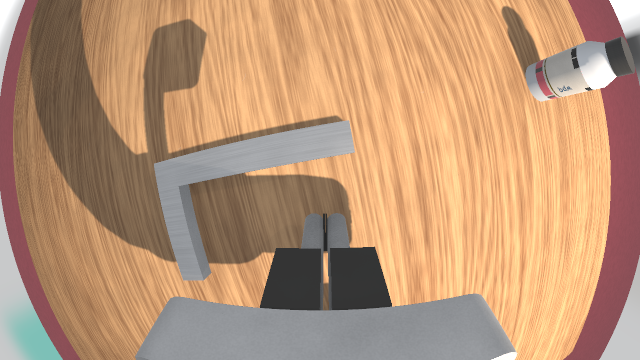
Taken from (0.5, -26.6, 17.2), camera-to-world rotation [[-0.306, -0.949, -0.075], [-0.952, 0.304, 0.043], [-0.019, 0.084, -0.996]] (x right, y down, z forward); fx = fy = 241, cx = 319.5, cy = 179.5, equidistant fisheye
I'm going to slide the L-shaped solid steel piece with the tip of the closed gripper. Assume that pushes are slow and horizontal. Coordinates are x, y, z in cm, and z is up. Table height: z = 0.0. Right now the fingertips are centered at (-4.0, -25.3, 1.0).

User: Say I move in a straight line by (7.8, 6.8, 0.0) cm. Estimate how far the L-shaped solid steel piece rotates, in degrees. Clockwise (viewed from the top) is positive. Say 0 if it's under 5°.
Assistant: -27

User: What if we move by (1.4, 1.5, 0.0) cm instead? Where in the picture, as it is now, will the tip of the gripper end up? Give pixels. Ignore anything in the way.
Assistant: (299, 214)

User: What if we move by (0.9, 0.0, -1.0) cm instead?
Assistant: (321, 211)
